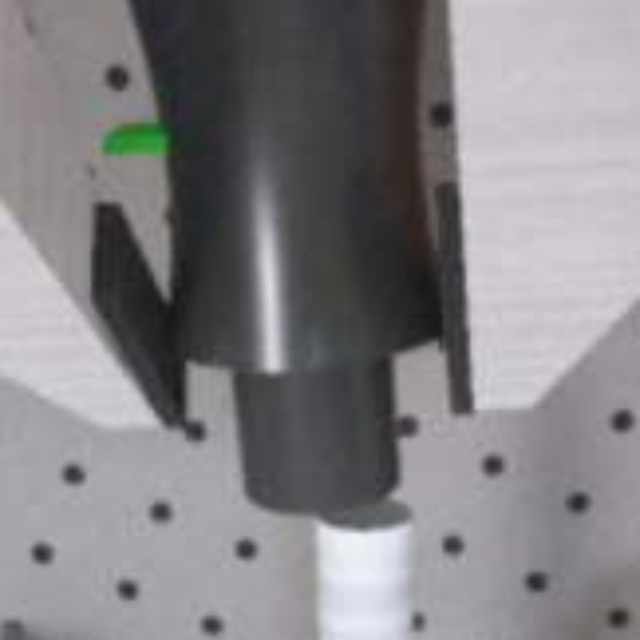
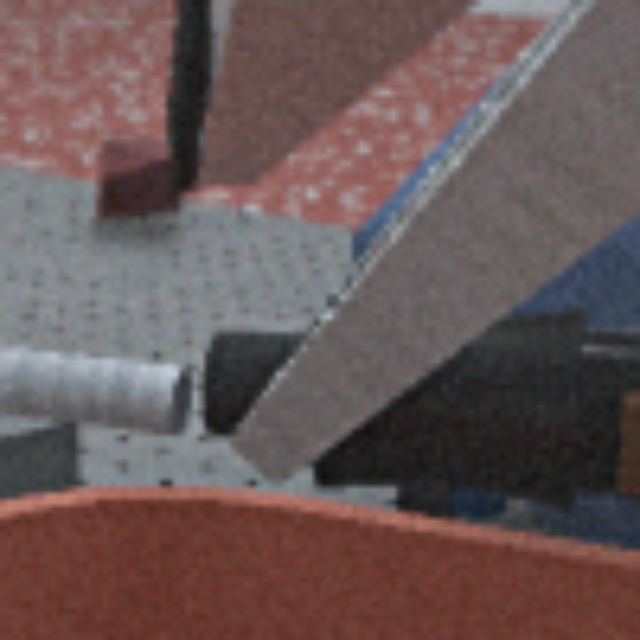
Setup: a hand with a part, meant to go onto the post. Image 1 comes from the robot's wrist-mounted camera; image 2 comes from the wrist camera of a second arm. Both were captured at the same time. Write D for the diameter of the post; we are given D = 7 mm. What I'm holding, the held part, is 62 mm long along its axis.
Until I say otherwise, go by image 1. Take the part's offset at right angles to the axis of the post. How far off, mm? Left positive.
3 mm
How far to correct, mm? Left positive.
-3 mm
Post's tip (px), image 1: (364, 513)
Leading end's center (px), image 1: (323, 487)
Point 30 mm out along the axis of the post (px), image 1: (359, 80)
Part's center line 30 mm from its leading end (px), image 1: (284, 43)
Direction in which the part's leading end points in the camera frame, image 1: [0.06, 0.92, 0.38]
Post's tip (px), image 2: (181, 402)
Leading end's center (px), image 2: (214, 383)
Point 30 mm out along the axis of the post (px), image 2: (489, 439)
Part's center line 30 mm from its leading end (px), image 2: (524, 406)
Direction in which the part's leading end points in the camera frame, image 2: [-0.93, -0.06, 0.36]
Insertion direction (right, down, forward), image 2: [-0.91, -0.09, 0.41]
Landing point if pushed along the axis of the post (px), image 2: (190, 380)
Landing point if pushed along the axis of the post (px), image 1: (324, 520)
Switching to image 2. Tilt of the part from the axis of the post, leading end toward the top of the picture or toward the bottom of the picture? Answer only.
Down
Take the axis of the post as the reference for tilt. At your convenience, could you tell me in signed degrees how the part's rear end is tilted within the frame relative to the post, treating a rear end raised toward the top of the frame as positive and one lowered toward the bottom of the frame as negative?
+2.2°
